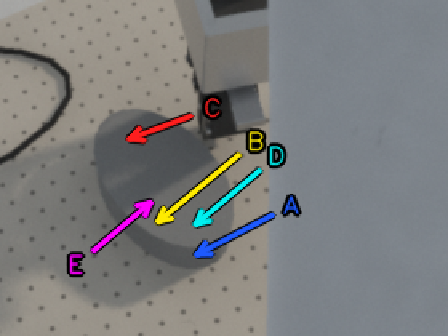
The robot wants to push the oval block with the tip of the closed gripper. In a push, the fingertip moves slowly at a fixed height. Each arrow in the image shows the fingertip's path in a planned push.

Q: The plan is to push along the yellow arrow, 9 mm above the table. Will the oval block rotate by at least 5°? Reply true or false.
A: true
